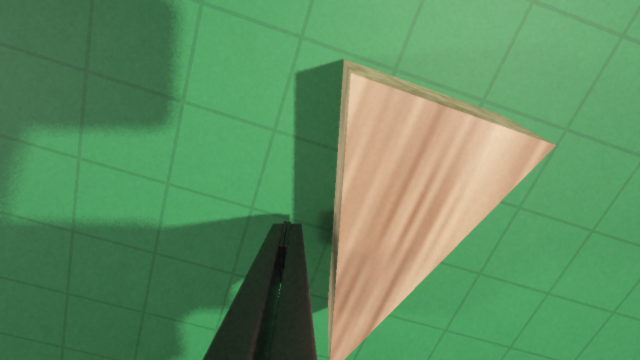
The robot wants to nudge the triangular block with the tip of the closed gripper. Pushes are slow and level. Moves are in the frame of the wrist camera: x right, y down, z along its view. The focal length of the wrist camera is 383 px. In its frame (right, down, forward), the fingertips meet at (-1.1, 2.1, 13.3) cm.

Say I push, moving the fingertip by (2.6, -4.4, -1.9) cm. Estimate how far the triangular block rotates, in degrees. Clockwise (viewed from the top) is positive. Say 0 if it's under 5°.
11

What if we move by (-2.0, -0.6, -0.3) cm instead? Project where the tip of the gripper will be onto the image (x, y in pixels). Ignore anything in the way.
(228, 222)
